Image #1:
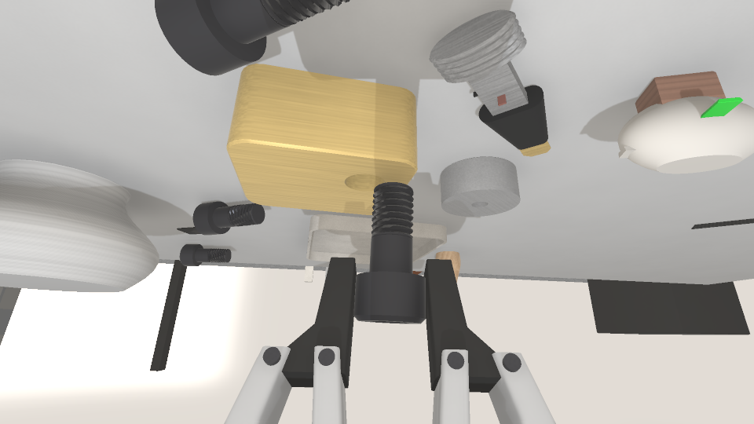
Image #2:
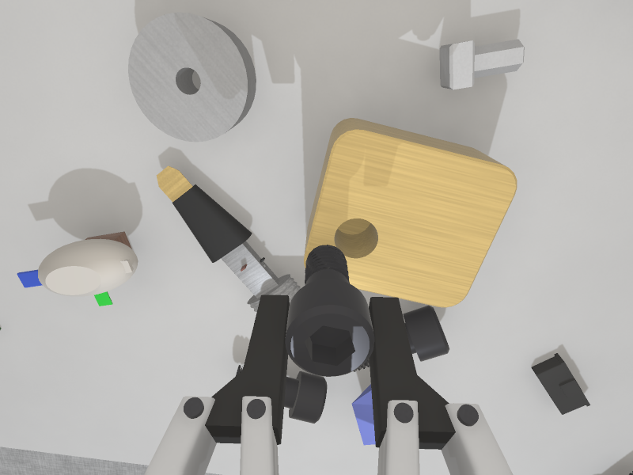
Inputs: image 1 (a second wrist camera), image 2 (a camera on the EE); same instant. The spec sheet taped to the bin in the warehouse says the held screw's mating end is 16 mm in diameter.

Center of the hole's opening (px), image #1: (365, 183)
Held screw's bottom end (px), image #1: (393, 189)
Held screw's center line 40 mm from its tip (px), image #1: (390, 294)
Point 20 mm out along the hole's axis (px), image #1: (363, 228)
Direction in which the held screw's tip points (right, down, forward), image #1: [0.05, -0.94, 0.34]
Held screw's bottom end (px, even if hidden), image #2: (326, 262)
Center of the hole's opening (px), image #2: (356, 238)
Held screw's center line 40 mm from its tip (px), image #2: (329, 325)
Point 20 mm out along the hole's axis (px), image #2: (360, 262)
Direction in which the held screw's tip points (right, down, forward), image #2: [0.01, -0.42, 0.91]
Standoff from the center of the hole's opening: 6.1 mm
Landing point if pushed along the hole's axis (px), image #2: (326, 255)
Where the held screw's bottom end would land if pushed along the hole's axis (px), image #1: (393, 175)
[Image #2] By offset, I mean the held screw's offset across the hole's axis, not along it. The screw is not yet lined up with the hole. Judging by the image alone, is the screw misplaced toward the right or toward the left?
Toward the left
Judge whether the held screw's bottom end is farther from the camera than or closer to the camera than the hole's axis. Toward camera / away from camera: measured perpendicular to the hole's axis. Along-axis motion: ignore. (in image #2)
Farther
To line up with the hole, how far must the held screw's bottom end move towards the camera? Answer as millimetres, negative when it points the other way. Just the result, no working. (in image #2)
6.2
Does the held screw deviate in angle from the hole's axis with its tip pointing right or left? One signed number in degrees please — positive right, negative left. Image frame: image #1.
1
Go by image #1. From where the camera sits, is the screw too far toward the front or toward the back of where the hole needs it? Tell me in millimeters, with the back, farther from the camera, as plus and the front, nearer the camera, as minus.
-7.7 mm
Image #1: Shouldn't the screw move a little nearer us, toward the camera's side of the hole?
No
